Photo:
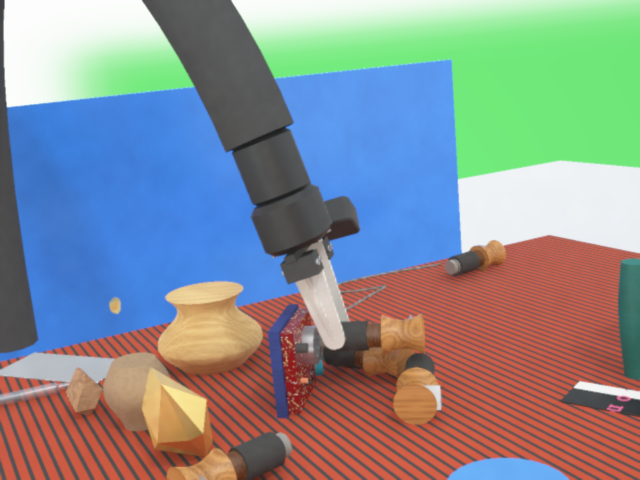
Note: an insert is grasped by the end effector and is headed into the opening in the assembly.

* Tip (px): (320, 337)
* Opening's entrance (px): (317, 345)
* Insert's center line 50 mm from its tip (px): (382, 335)
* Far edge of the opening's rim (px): (319, 344)
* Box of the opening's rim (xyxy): [314, 333, 319, 357]
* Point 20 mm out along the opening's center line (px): (341, 344)
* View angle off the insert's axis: 80°
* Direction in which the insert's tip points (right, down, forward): [-0.98, 0.05, 0.19]
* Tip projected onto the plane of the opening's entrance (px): (318, 337)
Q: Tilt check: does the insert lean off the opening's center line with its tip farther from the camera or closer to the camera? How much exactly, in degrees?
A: Closer, 2°
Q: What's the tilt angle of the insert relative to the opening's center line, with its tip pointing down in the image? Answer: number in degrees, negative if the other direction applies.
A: 1
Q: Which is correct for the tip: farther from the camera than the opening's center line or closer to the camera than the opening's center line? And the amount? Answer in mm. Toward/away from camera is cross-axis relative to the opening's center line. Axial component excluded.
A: Hard to tell from this view: probably between 0.0 mm and 16.0 mm farther. A closer look or another angle would help.
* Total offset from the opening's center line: 7.3 mm
